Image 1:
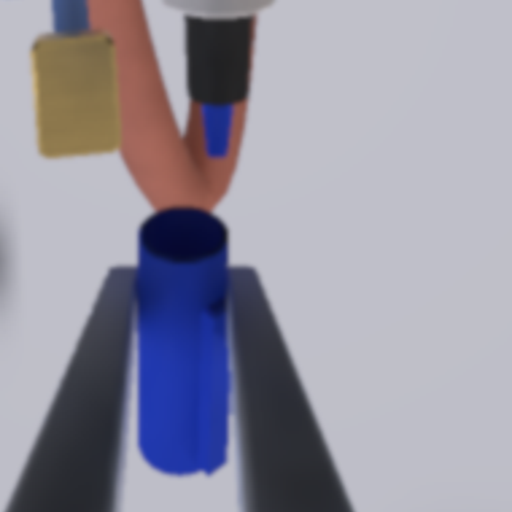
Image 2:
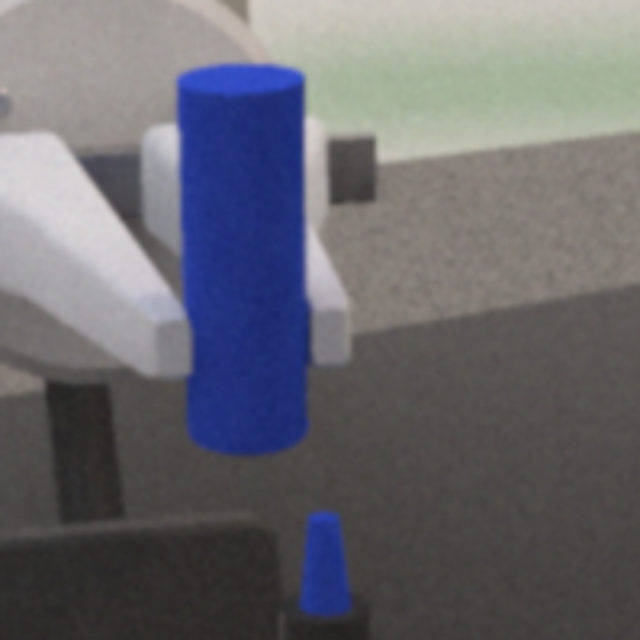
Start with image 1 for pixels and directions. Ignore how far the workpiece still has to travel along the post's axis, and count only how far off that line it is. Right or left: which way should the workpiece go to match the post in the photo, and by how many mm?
Right, 4.9 mm
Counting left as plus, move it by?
-4.9 mm
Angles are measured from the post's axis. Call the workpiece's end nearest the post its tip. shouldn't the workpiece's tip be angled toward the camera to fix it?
no
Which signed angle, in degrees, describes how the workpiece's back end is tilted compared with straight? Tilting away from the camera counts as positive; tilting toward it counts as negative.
+9°
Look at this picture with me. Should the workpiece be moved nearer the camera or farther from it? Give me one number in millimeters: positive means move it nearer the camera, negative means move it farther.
-12.9 mm
